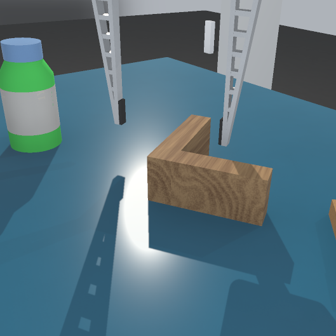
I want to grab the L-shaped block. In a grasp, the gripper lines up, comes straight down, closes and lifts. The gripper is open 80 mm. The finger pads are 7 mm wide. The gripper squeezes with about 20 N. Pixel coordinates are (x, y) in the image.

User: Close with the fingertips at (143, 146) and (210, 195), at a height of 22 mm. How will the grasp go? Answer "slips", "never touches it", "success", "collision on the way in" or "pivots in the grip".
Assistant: slips
